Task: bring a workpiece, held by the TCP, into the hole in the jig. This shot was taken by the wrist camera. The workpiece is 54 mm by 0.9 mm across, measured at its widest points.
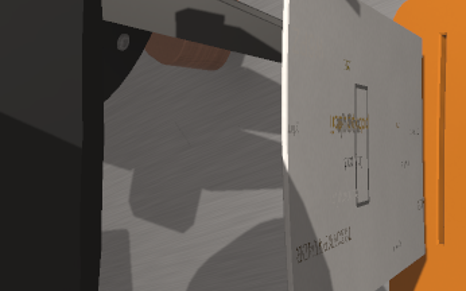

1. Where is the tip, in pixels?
(420, 146)
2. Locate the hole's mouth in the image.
(440, 139)
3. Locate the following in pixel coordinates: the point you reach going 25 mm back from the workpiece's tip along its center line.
(395, 147)
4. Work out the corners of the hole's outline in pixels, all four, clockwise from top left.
(440, 38), (445, 37), (442, 240), (437, 240)
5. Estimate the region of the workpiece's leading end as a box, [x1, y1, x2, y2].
[418, 43, 424, 248]
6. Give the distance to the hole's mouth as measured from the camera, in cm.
19.2 cm
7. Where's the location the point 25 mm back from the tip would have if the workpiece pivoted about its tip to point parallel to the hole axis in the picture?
(362, 144)
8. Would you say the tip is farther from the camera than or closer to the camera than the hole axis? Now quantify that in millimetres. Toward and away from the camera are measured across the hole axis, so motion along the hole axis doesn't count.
0.8 mm farther
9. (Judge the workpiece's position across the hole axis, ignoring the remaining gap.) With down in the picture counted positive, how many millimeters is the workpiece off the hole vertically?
2.0 mm
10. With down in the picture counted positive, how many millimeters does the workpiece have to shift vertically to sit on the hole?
-2.0 mm
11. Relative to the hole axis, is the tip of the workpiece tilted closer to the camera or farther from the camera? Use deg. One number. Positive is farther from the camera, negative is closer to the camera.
+18.3
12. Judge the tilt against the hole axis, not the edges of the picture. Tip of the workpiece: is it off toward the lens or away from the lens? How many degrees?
Away from the lens, 18.3°
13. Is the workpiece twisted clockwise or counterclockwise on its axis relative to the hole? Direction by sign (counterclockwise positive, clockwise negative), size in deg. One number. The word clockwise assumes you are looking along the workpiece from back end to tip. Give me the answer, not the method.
+1.0
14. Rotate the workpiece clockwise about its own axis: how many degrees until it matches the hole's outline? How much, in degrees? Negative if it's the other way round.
+1.0
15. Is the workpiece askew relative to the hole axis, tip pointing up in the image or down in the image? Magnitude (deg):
0.9° up
